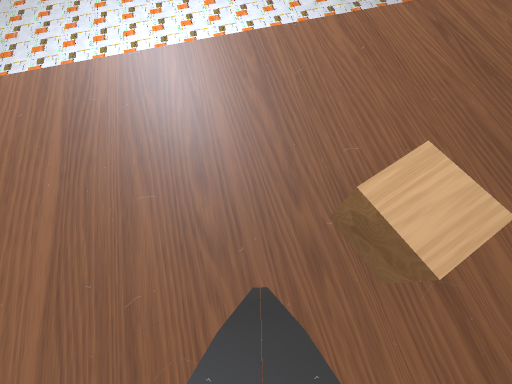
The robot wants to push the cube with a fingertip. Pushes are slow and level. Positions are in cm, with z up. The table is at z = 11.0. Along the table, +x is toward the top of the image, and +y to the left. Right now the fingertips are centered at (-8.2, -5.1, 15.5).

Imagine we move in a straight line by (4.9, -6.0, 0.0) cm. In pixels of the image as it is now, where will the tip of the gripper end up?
(375, 185)

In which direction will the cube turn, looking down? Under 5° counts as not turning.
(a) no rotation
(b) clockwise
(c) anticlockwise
b

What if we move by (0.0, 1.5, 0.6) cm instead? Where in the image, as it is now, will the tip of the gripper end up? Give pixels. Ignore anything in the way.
(223, 290)

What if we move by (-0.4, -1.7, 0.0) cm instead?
(300, 301)

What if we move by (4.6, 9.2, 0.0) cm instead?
(80, 194)
